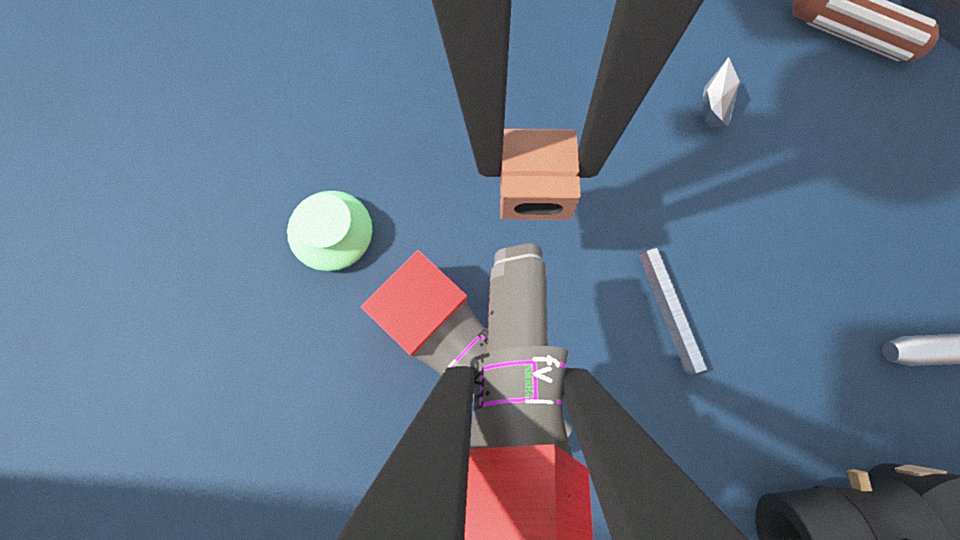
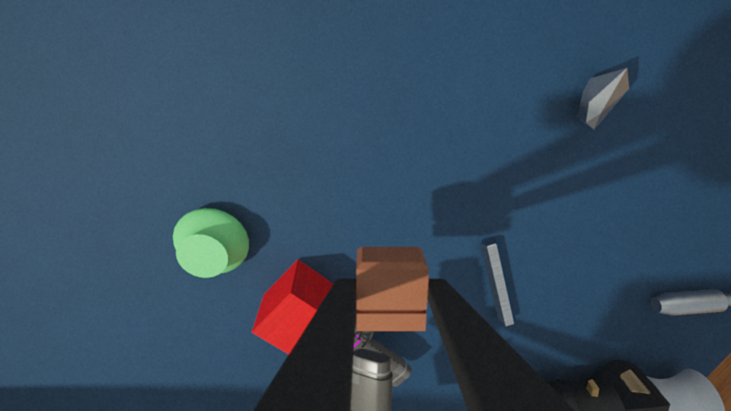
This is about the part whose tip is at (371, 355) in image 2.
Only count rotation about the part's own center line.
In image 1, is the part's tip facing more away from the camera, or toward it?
Away

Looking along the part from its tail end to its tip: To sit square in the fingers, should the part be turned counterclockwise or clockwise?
Clockwise
